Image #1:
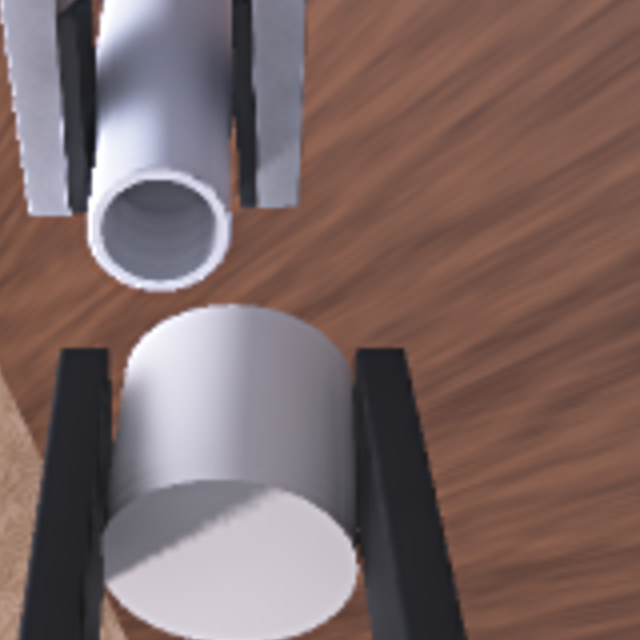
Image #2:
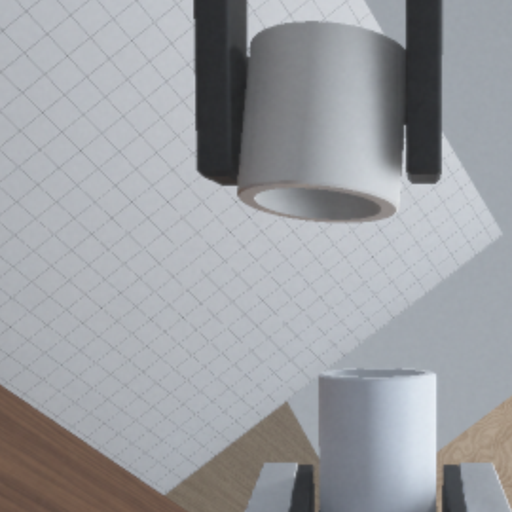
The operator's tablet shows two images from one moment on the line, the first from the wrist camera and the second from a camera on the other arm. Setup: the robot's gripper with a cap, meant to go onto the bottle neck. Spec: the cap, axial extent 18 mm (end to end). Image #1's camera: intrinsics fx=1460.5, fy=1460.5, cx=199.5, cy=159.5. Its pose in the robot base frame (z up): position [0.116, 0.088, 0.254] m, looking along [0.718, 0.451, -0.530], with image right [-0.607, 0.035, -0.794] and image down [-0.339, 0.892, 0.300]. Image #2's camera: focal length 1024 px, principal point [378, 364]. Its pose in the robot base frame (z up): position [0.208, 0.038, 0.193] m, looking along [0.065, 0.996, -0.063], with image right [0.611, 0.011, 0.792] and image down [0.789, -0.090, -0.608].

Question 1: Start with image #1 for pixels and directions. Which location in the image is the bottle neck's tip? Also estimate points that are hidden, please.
[159, 231]
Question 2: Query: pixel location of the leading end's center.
[239, 387]
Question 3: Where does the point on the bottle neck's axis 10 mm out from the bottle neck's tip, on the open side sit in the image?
[156, 287]
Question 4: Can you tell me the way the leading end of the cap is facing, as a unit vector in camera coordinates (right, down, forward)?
[0.07, -0.60, 0.80]
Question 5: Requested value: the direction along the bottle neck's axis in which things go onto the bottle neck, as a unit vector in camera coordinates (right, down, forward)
[0.00, -0.46, 0.89]
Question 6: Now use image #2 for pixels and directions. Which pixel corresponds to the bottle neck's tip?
[377, 372]
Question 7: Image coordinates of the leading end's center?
[318, 204]
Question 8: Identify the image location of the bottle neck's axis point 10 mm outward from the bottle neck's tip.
[377, 287]
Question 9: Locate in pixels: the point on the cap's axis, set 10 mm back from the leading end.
[324, 123]
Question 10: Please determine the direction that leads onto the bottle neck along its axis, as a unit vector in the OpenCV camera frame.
[0.00, 1.00, 0.08]
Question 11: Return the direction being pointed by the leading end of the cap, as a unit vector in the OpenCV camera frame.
[-0.07, 0.99, -0.08]
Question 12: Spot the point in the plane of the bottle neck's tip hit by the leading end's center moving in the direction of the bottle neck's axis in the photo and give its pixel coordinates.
[319, 370]
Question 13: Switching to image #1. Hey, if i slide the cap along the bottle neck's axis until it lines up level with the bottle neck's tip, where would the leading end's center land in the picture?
[234, 264]
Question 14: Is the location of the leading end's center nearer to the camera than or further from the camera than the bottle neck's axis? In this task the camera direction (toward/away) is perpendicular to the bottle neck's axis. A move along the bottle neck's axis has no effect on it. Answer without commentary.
Further
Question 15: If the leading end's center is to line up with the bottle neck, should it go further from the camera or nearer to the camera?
Nearer
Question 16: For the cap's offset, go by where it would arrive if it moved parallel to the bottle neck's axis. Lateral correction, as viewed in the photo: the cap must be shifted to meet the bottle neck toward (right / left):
Left
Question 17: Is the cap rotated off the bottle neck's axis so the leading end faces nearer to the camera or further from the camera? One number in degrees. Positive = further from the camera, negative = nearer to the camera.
-9
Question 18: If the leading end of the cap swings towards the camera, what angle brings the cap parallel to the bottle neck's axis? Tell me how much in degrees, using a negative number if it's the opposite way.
-9
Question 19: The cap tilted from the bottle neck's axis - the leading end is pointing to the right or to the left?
Right
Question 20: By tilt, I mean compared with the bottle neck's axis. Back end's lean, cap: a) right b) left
b
